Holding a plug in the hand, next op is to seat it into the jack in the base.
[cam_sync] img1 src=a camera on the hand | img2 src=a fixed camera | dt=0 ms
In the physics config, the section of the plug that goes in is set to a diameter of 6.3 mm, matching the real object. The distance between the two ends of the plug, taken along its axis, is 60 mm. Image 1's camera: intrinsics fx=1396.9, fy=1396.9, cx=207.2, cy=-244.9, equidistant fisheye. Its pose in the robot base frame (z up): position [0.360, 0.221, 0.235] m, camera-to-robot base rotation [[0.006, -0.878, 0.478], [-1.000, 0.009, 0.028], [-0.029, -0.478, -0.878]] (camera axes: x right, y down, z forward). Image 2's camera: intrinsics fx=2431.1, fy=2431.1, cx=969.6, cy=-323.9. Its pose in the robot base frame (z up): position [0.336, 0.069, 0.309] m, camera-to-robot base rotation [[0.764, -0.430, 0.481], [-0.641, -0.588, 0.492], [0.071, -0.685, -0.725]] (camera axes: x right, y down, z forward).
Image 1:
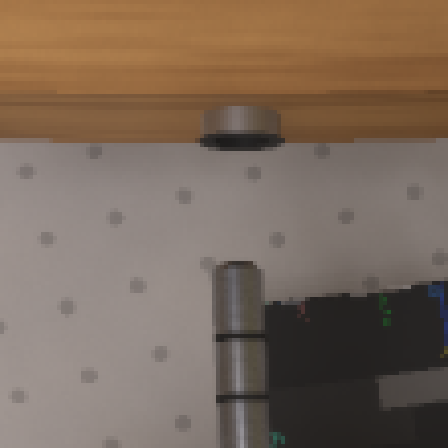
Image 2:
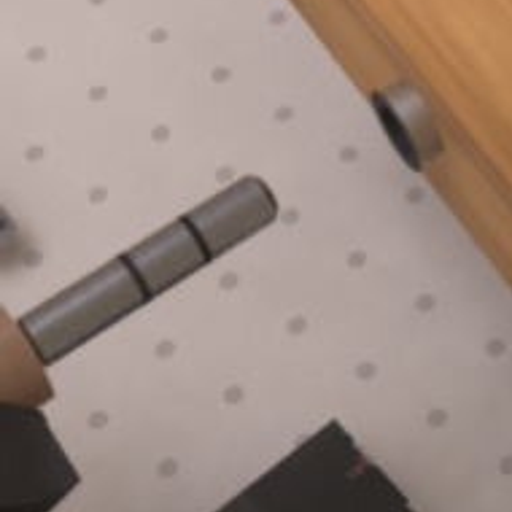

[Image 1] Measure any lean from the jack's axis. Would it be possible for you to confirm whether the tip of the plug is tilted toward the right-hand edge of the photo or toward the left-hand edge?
It is tilted toward the left-hand edge.
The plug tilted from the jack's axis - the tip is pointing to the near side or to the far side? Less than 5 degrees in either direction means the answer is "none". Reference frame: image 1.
none
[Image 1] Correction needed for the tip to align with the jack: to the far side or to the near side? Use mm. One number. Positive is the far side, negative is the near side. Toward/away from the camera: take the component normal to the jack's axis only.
+1
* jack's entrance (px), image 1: (241, 141)
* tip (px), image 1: (235, 263)
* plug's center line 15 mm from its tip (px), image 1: (241, 382)
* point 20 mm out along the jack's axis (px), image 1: (241, 295)
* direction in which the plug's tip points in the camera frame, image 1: [-0.05, -0.87, 0.50]
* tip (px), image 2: (268, 193)
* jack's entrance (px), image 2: (395, 131)
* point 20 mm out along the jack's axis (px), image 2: (241, 222)
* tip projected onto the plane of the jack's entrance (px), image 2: (391, 120)
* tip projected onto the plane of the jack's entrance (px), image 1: (235, 138)
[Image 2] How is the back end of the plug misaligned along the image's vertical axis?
Tilted down
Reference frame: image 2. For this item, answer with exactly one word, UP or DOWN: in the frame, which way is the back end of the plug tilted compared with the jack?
DOWN
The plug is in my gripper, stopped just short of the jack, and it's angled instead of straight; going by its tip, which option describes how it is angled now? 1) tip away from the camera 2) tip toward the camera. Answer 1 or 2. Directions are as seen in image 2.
1
